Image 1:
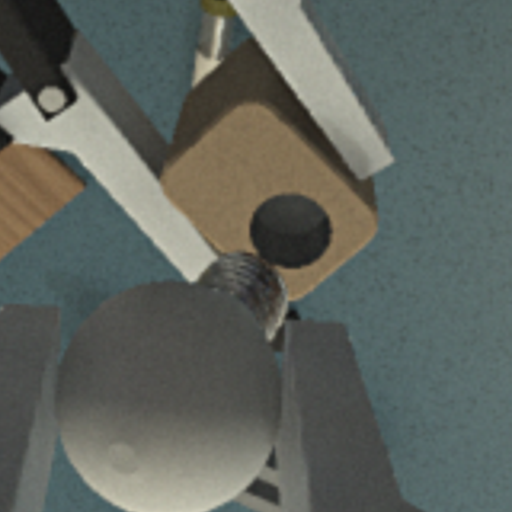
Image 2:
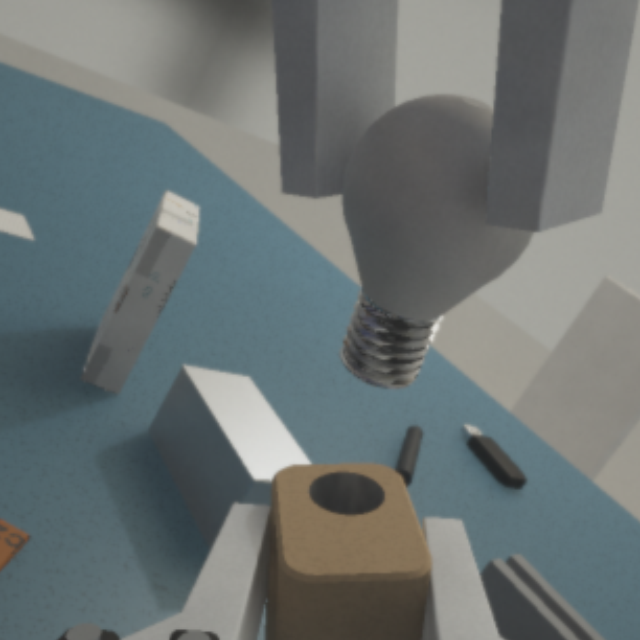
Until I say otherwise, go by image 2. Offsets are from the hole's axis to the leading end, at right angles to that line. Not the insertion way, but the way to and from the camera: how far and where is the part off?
6.5 mm too close to the camera
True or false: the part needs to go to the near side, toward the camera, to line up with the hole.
False
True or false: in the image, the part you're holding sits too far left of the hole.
False
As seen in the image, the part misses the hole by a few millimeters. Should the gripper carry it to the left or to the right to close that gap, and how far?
To the left, 3.4 mm
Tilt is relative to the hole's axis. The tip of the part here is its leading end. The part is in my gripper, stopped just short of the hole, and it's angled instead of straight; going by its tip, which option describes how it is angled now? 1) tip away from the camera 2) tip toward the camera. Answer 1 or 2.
1
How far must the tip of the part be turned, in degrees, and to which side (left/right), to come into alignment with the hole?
12 degrees, right
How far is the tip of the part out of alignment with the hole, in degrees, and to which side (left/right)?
12 degrees, left
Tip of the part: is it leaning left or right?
Left.
